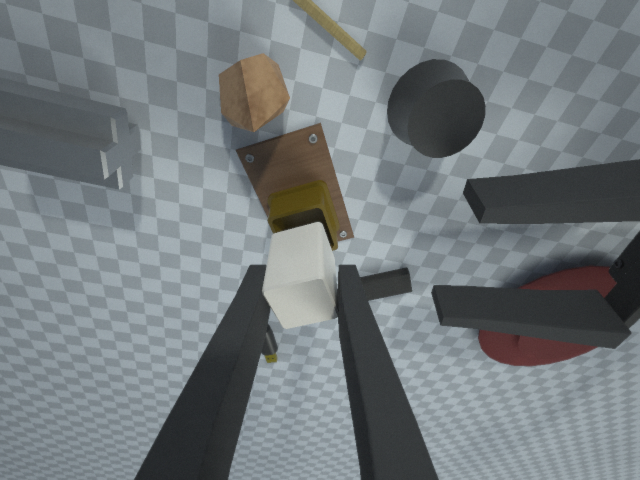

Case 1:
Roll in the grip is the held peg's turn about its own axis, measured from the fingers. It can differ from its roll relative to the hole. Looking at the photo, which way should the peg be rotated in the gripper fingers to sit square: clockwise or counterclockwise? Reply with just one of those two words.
clockwise

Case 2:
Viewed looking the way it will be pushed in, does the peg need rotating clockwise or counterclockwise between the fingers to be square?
clockwise

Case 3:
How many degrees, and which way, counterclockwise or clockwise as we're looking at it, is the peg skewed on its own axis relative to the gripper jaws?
17 degrees counterclockwise
